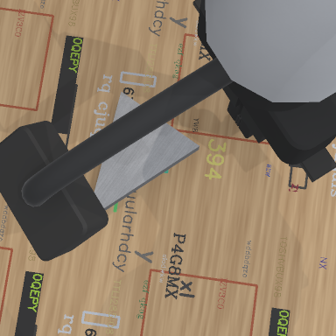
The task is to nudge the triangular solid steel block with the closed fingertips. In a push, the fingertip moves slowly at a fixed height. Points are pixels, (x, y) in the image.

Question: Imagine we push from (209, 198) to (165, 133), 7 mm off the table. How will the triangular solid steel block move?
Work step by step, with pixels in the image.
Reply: In the image, it goes mostly up.
The center of mass is at (136, 153).
The push's line passes right of the center of mass.
Pushing up, right of the center of mass, turns it counterclockwise.
Answer: It slides, and turns counterclockwise by about 40° (seen from above).
